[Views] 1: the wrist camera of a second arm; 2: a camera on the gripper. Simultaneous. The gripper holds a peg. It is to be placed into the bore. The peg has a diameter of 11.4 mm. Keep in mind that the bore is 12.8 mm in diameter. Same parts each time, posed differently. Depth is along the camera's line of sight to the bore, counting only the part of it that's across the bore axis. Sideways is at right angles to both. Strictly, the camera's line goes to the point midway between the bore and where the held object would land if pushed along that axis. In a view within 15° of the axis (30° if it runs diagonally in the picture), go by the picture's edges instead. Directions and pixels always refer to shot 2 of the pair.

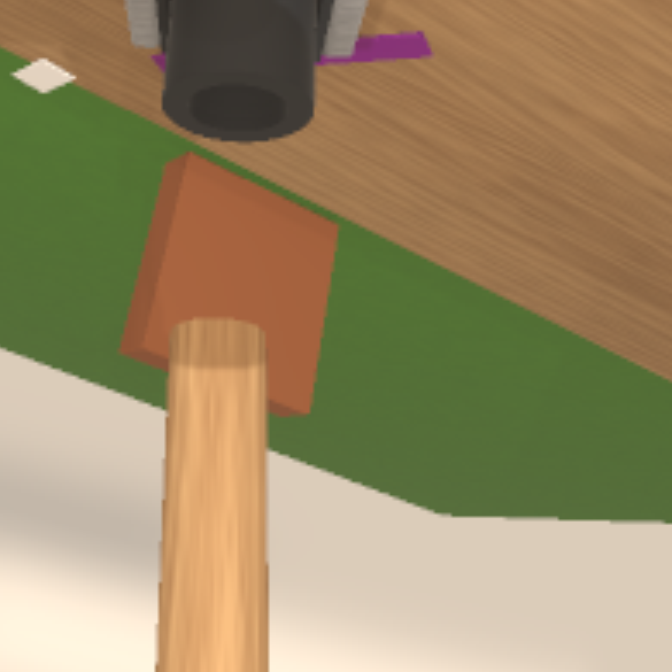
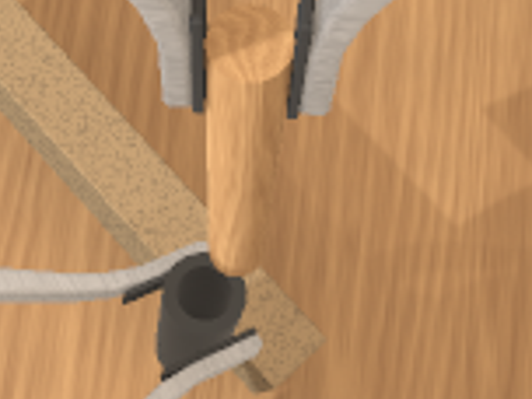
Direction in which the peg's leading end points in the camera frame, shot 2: [0.06, 0.38, 0.92]
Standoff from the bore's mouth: 28.0 mm

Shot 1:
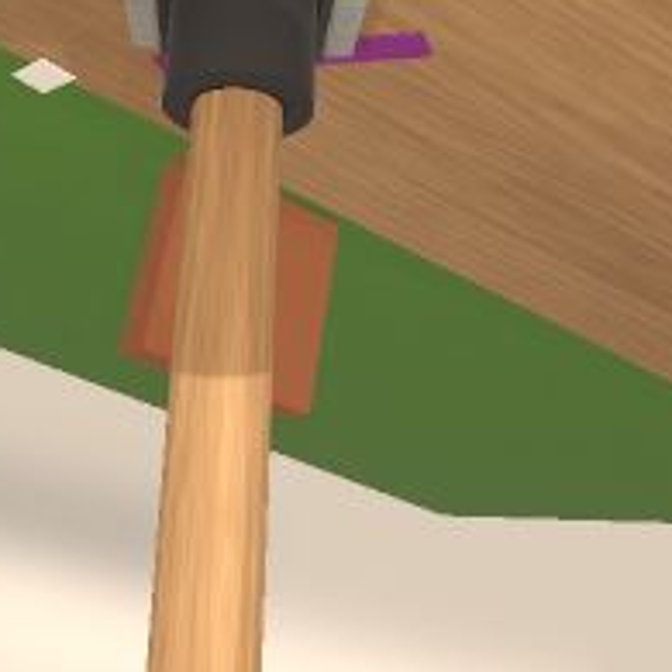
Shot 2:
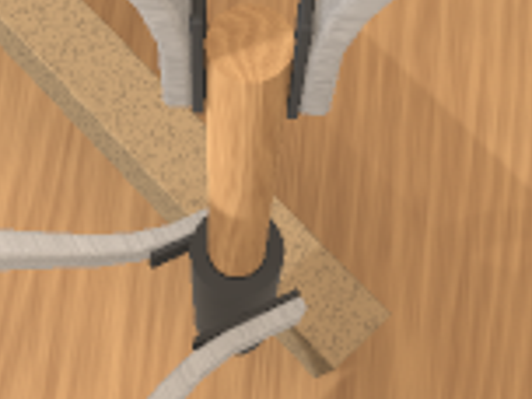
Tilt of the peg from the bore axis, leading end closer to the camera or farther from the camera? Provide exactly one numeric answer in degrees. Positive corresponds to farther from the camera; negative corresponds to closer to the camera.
0
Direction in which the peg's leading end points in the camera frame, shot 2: [0.06, 0.38, 0.92]
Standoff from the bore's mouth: 0.2 mm

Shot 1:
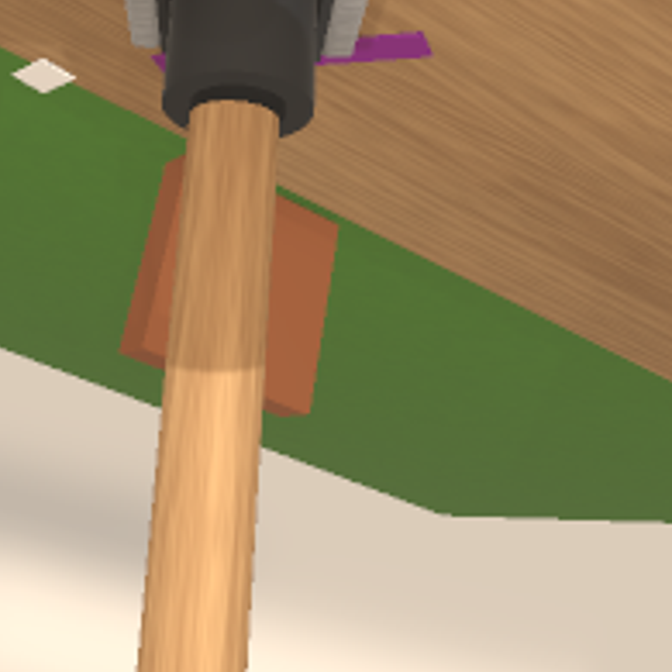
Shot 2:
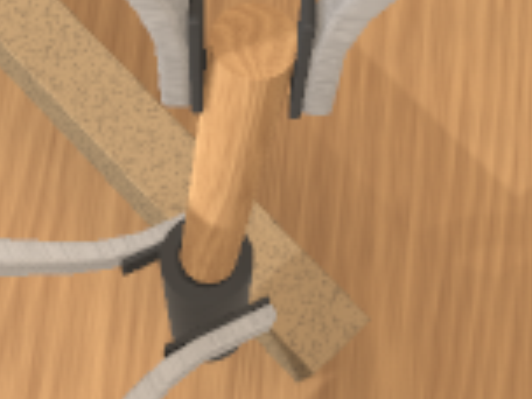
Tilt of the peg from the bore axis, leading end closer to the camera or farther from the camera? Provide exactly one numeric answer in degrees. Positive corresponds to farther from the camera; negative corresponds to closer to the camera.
-1
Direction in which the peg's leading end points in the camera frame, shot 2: [-0.01, 0.39, 0.92]
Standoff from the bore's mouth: 1.3 mm

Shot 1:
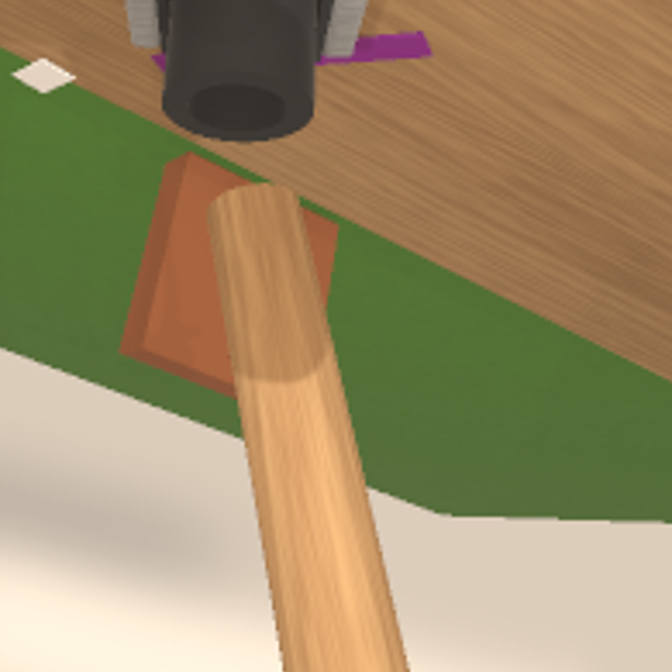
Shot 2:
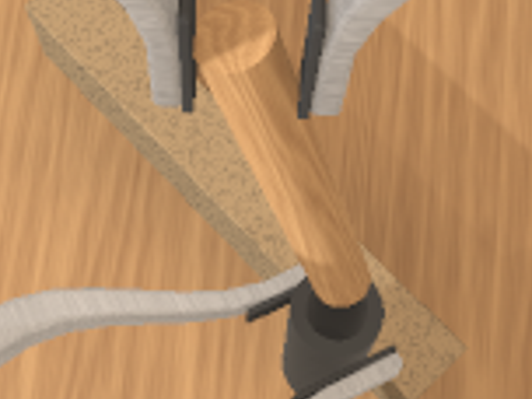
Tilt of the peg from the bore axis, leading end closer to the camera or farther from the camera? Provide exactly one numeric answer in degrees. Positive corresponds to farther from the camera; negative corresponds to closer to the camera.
-2
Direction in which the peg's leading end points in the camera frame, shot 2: [0.32, 0.45, 0.83]
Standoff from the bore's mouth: 13.0 mm

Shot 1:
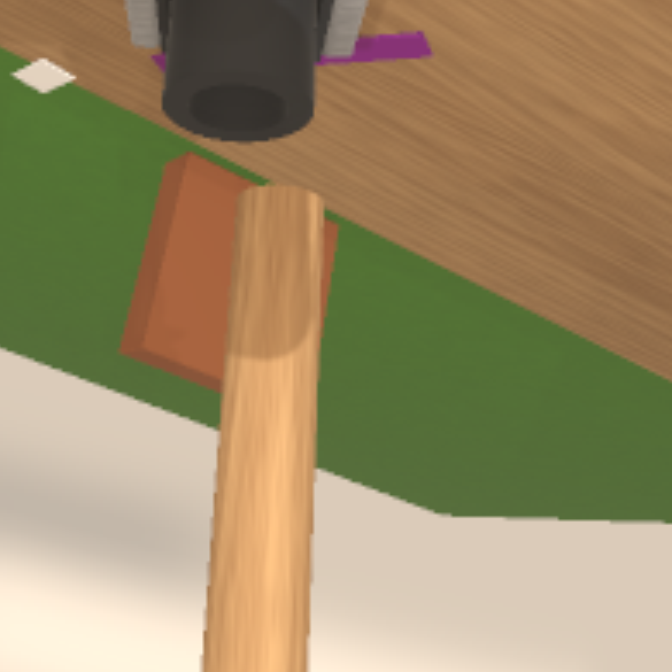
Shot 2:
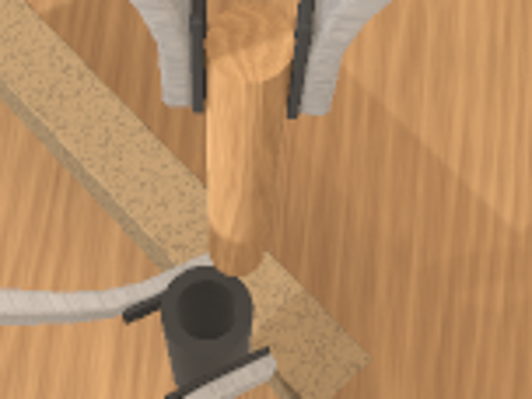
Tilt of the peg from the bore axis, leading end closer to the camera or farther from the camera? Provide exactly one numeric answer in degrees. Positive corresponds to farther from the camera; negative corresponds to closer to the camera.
+1
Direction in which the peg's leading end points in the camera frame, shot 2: [0.06, 0.38, 0.92]
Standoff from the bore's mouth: 8.1 mm

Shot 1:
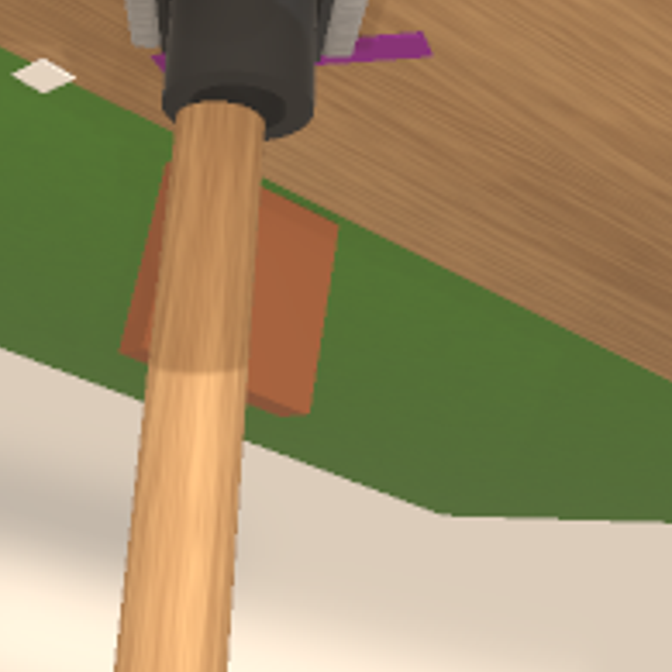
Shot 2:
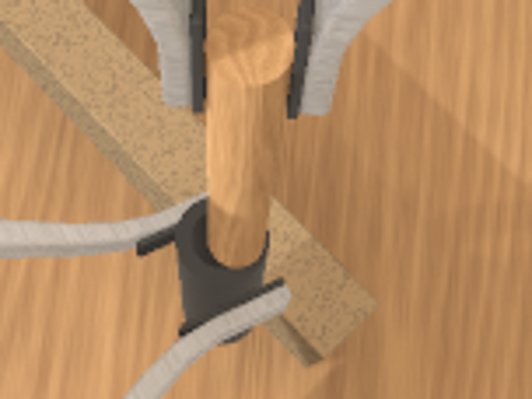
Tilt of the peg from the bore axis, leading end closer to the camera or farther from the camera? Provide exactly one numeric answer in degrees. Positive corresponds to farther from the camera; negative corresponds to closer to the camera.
+1
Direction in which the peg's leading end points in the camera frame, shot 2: [0.06, 0.35, 0.93]
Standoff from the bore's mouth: 1.0 mm
